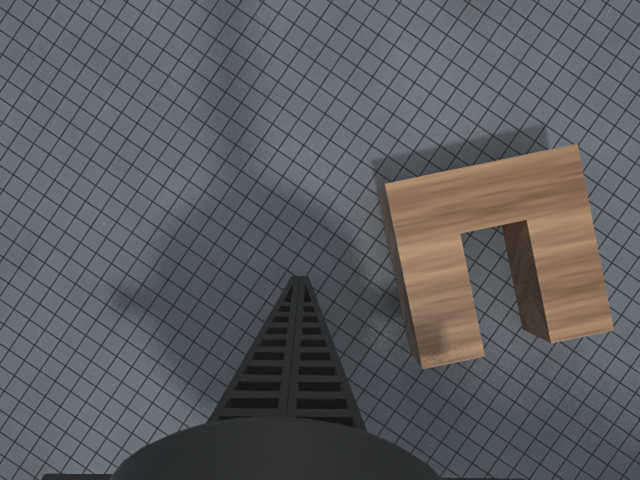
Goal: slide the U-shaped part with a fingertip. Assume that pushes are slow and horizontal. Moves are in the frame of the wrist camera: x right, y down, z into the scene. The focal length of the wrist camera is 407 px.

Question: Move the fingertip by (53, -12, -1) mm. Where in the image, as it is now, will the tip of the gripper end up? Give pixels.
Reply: (424, 257)

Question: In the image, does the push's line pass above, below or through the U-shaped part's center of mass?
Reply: Through it

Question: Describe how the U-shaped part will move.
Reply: It slides along with almost no turn.
